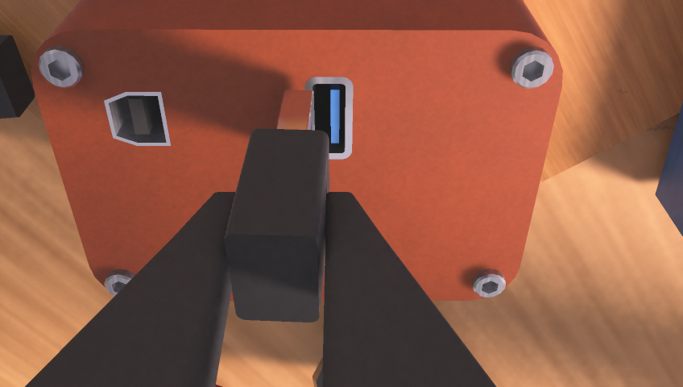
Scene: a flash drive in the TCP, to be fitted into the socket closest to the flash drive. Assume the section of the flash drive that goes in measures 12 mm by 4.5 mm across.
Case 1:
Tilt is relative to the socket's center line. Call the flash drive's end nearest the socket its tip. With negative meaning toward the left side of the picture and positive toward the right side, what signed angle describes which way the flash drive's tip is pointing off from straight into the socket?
+3°
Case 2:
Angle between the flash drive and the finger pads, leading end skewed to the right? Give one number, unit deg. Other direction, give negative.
+3
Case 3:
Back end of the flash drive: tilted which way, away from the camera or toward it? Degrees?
Away from the camera, 4°
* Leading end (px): [300, 122]
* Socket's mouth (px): [329, 119]
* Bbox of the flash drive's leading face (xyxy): [283, 88, 315, 154]
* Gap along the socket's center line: 1.6 mm
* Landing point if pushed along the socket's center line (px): [300, 117]
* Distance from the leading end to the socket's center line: 4.5 mm
